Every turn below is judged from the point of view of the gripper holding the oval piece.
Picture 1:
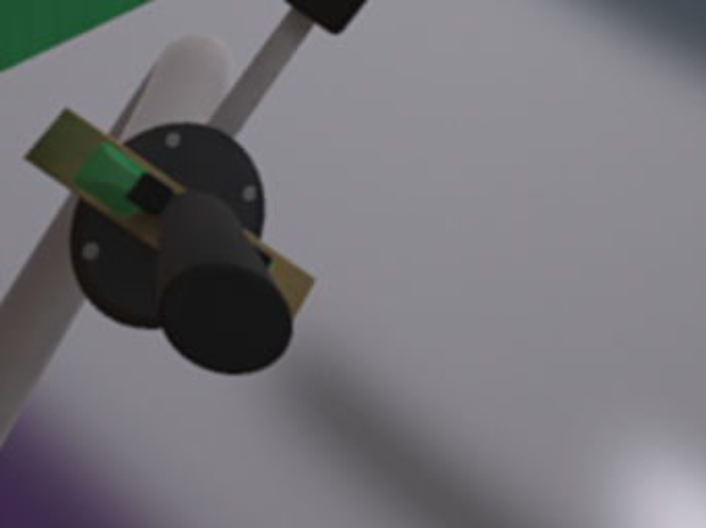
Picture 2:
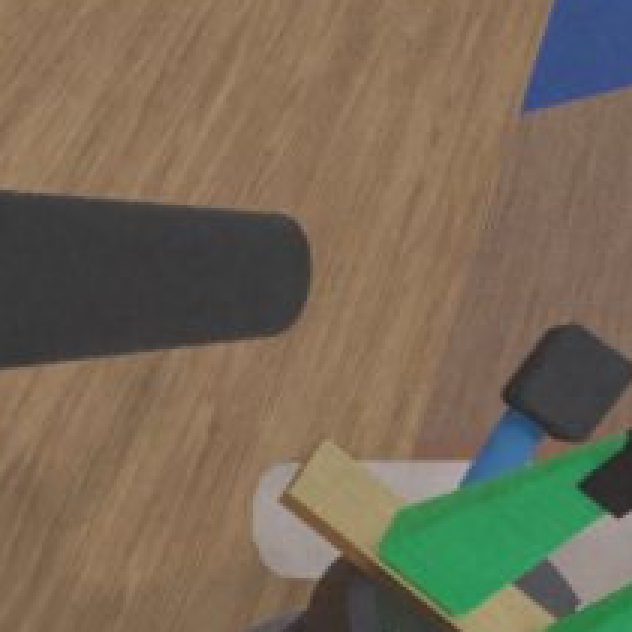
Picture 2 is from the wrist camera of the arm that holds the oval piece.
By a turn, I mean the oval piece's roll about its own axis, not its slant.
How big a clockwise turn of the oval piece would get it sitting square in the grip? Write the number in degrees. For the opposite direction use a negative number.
-9

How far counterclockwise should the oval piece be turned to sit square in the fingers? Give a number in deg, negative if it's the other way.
9

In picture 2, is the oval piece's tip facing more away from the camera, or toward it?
Away
